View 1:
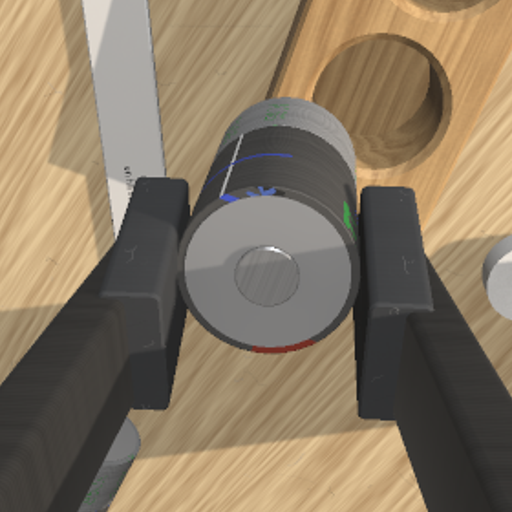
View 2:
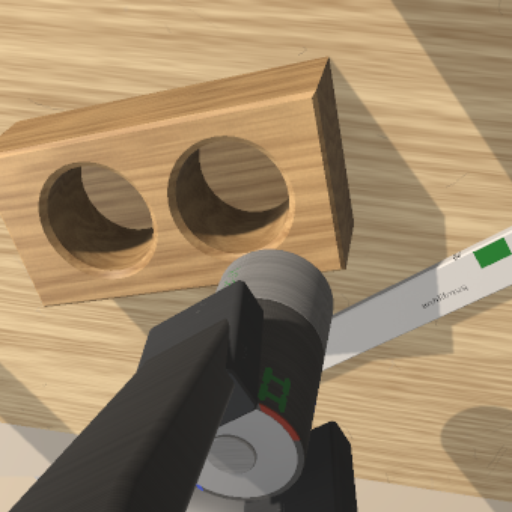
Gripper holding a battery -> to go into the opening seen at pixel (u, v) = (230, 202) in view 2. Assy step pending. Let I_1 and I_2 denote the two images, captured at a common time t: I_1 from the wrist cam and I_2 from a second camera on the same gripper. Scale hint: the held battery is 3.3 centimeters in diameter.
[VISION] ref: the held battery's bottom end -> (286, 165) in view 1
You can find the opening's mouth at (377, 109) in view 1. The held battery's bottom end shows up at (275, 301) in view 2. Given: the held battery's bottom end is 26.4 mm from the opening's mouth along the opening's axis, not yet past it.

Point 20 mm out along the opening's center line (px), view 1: (383, 132)
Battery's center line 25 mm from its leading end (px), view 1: (279, 202)
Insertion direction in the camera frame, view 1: [0.04, -0.48, 0.87]
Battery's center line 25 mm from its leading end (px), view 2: (259, 355)
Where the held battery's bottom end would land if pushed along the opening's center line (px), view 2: (288, 256)
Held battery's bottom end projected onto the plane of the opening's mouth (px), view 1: (289, 131)
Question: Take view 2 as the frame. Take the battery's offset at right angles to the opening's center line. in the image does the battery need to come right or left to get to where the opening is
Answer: left
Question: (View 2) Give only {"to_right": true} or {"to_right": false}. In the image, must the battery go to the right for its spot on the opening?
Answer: {"to_right": false}
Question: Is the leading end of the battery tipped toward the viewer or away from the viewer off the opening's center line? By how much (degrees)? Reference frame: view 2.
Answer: 2° toward
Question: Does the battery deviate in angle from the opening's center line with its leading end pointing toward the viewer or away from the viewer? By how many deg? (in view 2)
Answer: 2° toward
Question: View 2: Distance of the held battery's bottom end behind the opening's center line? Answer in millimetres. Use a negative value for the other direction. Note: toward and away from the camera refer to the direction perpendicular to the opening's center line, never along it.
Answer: +8.9
